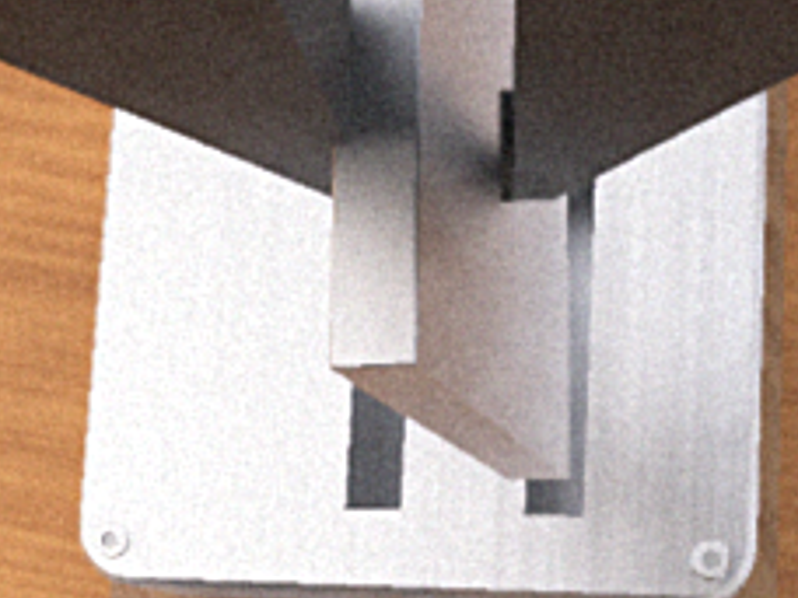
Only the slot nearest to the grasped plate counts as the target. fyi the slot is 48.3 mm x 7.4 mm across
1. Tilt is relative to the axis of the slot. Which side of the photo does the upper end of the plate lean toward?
The left.
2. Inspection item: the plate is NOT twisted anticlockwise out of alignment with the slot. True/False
False
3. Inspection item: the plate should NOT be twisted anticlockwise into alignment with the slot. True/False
True
